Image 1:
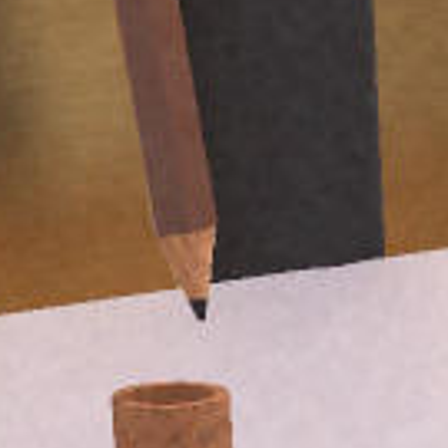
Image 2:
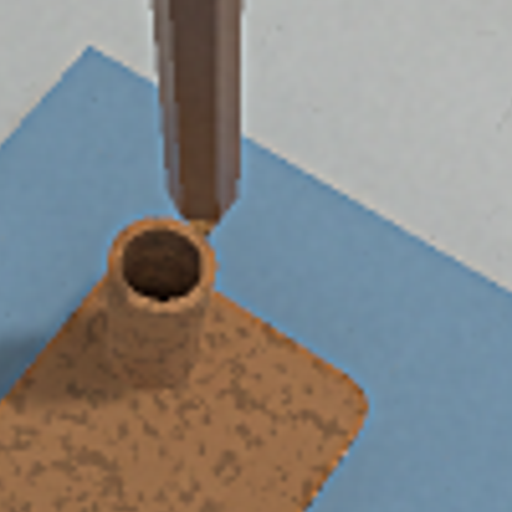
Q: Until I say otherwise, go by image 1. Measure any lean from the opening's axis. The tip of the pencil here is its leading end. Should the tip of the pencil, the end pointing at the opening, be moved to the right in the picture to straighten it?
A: No
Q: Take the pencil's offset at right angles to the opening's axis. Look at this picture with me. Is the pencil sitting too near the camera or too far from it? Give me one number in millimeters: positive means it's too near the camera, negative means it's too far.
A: +2.3 mm
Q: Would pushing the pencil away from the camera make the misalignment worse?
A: No
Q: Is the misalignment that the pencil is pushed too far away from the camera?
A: No
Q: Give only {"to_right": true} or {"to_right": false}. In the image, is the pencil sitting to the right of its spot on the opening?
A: {"to_right": true}
